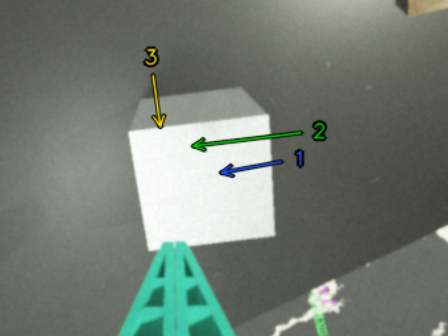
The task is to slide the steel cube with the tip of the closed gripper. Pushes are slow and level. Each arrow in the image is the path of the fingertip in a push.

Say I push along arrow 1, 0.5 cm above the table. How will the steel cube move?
It slides, and turns clockwise by about 25° (seen from above).
